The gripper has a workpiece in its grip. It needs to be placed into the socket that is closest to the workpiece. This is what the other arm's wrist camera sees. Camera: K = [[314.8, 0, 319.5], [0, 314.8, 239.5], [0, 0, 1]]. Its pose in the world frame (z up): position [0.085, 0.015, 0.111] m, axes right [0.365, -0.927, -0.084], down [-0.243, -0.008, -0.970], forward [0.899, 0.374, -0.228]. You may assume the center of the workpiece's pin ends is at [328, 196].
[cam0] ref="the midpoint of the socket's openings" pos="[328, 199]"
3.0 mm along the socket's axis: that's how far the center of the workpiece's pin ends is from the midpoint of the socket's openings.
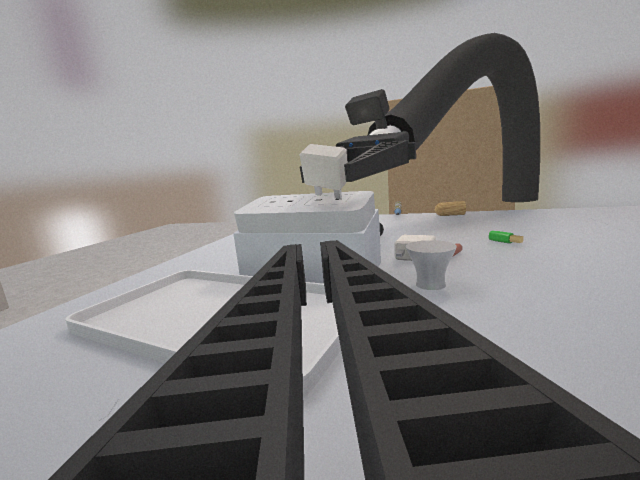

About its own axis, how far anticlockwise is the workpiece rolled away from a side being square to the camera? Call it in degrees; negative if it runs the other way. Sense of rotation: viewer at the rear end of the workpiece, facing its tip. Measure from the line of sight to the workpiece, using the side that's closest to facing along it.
-30
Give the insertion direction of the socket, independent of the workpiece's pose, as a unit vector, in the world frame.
[0.17, 0.00, -0.99]
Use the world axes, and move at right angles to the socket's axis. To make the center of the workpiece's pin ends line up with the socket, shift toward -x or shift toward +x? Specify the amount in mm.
Hard to tell from this view: somewhere between 4.0 mm -x and 6.0 mm +x. A closer look or another angle would help.
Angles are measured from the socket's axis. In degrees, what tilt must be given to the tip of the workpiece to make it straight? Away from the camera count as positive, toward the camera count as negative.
-20°
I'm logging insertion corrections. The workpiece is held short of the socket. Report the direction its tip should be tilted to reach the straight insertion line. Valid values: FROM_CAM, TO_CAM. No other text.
TO_CAM
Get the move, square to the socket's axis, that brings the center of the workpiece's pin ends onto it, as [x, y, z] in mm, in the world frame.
[-1.4, -0.1, -0.2]
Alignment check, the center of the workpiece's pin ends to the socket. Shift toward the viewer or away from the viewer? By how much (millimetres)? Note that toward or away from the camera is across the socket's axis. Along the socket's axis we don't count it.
Unclear from this view: somewhere between 7.0 mm toward and 10.0 mm away. A closer look or another angle would help.
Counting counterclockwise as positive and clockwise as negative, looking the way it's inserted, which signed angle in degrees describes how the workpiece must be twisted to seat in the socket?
9°
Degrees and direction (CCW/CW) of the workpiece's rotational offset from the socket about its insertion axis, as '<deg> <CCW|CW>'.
9 CW
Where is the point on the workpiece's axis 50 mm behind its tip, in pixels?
[322, 151]
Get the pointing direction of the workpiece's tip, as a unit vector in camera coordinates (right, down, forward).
[0.13, 0.74, 0.67]
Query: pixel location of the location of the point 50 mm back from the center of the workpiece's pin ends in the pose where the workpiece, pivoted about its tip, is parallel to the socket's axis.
[321, 146]
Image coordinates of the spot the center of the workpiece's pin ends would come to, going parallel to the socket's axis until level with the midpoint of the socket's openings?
[328, 199]
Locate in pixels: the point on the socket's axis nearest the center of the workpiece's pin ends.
[328, 196]
